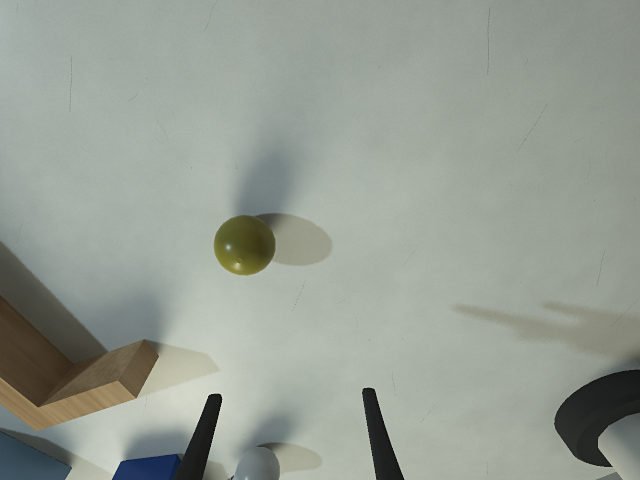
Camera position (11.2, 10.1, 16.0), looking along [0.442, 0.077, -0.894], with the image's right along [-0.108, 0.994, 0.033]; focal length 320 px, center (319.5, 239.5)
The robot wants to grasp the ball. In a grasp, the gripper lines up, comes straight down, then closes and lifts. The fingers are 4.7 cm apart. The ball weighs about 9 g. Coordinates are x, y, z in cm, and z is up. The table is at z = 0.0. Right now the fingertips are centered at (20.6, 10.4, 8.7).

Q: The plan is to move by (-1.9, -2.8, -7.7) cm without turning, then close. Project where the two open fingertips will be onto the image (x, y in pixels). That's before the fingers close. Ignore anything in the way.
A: (202, 237) and (293, 234)

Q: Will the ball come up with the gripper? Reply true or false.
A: true

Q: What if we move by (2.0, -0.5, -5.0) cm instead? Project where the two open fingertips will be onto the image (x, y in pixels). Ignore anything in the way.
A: (236, 335) and (330, 332)

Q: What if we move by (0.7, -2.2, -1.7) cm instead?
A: (173, 366) and (295, 362)
